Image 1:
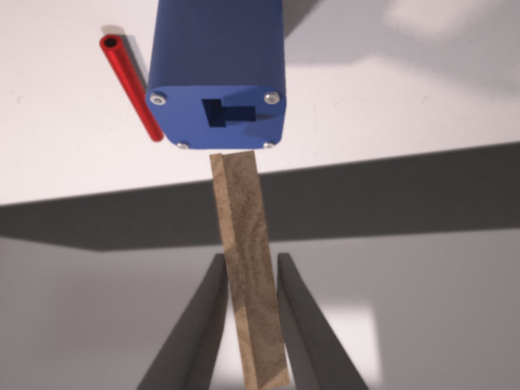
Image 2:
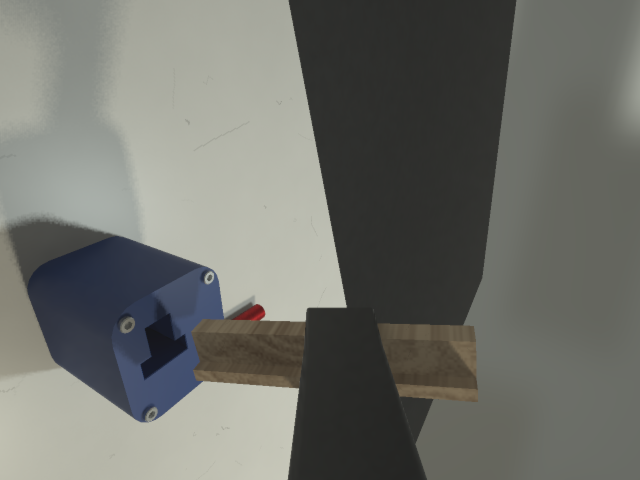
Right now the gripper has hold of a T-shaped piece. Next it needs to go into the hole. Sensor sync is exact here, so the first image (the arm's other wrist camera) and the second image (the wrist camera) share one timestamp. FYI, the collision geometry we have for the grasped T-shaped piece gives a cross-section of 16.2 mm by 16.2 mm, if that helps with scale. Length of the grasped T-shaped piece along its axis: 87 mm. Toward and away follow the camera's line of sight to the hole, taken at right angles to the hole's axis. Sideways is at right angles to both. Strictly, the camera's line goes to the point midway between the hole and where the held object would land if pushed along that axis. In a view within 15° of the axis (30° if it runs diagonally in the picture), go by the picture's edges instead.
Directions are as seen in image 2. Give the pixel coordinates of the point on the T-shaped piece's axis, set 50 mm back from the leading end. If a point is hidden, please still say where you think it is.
(345, 352)

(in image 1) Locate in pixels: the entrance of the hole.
(230, 114)

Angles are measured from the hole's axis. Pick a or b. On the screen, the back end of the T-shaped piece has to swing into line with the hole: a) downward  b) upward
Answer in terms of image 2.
a

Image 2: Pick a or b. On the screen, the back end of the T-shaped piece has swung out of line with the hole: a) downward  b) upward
b

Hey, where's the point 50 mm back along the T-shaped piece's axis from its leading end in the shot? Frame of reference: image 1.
(253, 285)

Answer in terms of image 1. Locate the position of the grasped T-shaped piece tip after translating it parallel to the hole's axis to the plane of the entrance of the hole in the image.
(233, 123)

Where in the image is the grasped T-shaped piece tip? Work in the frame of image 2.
(202, 345)

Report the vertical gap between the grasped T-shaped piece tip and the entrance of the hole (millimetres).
13.5 mm

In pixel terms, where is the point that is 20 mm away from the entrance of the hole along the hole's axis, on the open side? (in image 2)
(202, 364)

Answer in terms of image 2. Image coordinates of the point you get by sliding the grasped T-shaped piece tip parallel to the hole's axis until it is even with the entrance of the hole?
(176, 332)

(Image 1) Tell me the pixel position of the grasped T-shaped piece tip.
(232, 154)

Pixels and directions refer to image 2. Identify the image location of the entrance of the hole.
(162, 342)

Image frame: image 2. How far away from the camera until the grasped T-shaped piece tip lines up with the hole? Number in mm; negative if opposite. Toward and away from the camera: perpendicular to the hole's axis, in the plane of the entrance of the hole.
-3.2

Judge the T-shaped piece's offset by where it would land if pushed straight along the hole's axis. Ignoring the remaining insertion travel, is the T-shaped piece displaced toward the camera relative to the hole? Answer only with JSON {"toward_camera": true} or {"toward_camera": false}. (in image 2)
{"toward_camera": false}

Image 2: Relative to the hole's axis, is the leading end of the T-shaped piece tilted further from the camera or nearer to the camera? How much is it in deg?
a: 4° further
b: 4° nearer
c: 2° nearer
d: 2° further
b

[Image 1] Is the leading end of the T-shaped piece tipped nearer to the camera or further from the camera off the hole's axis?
Nearer

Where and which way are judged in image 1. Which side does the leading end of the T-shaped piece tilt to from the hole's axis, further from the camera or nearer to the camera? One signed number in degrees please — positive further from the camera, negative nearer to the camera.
-17

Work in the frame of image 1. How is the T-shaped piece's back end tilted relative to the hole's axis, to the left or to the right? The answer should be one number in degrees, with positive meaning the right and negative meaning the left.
10
